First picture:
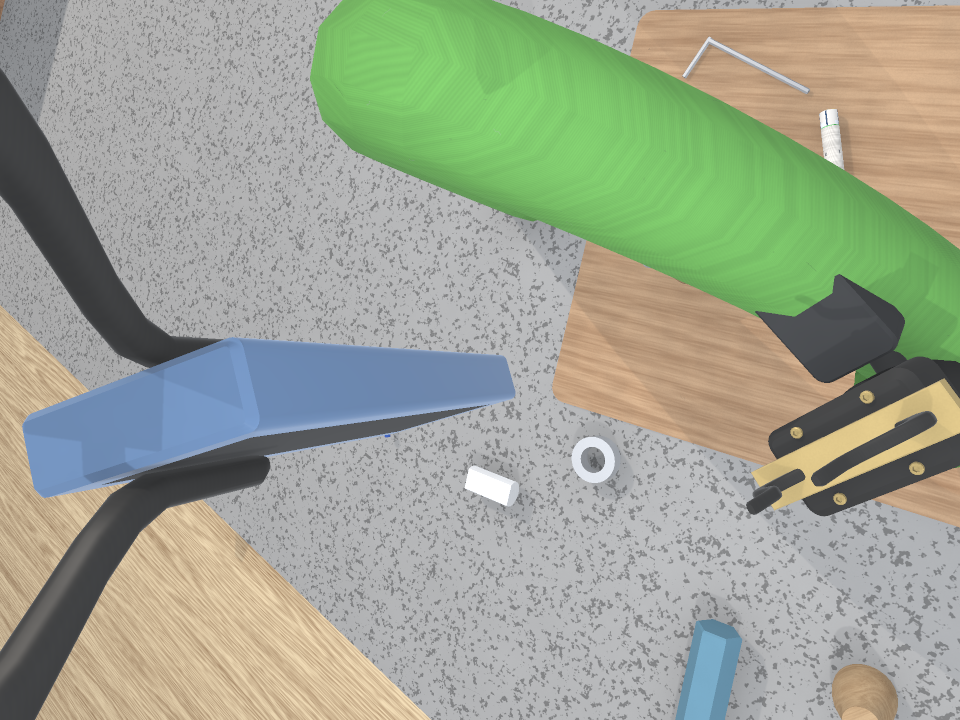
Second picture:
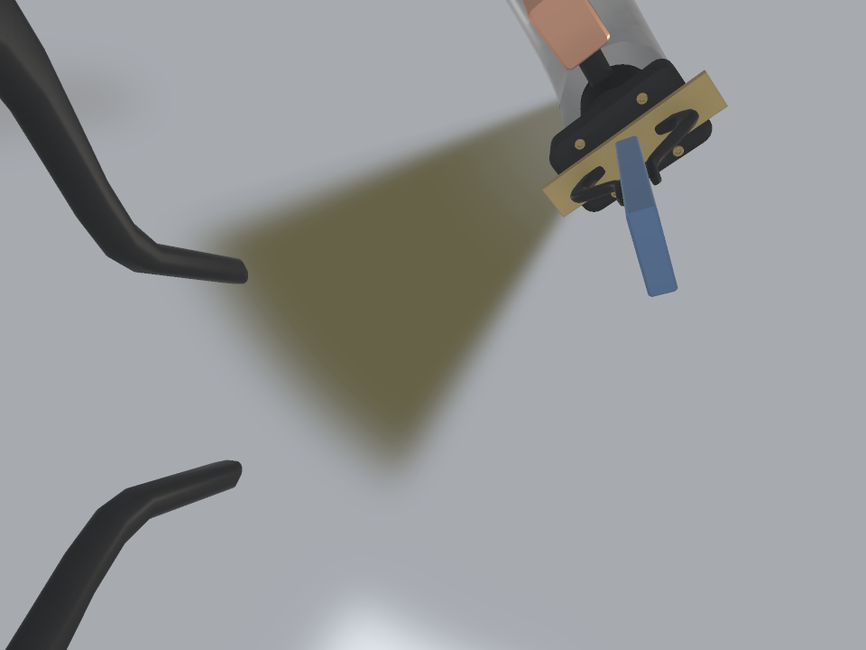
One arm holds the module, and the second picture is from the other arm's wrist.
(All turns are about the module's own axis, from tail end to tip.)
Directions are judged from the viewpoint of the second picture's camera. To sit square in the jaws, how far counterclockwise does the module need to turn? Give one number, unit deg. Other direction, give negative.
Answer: 18

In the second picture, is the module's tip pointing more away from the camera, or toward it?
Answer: toward
